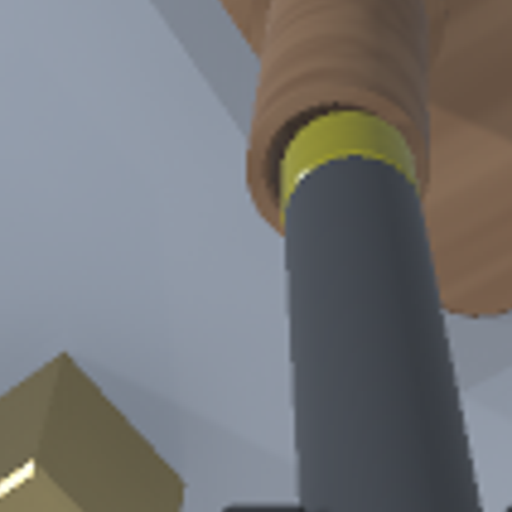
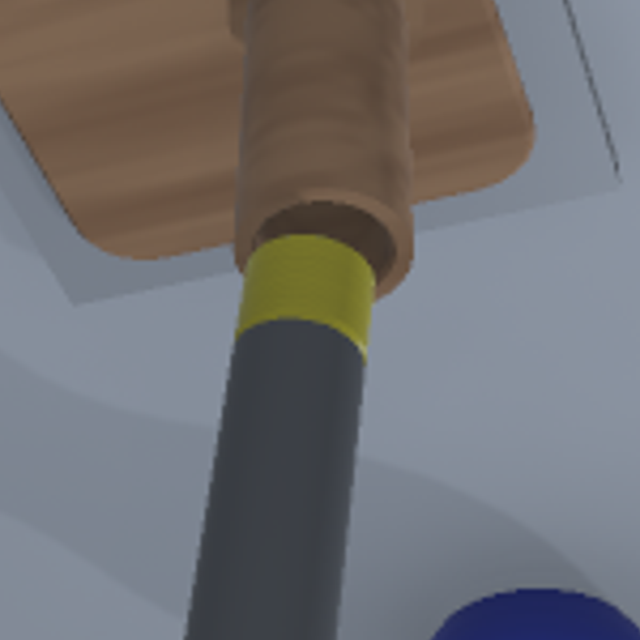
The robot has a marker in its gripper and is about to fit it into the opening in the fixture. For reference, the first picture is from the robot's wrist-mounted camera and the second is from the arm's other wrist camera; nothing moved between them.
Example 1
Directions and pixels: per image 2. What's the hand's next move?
Tilt the marker's back end 5° right and 2° to the near side, pivoting on its leading end. Shift the marker 1.1 mm right and 0.7 mm to the near side. Then push it straight in.
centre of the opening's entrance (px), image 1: (337,170)
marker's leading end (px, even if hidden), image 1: (347,169)
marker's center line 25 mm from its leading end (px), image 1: (363,299)
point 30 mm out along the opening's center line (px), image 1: (325,350)
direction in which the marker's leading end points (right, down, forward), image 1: [-0.08, -0.21, 0.98]
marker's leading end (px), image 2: (311,269)
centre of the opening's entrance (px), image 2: (323,252)
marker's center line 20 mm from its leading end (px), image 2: (286,447)
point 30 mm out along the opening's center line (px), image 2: (320,520)
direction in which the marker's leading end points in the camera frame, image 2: [0.14, -0.72, 0.68]
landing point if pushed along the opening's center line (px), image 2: (311,257)
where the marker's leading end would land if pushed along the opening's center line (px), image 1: (347,161)
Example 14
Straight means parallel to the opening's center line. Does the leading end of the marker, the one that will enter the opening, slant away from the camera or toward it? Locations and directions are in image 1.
away
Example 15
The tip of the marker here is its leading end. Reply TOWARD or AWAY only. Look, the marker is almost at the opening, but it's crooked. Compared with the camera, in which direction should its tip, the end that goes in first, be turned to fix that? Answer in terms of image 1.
TOWARD
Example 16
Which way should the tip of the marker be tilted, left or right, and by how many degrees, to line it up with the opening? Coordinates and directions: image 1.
Right, 4 degrees
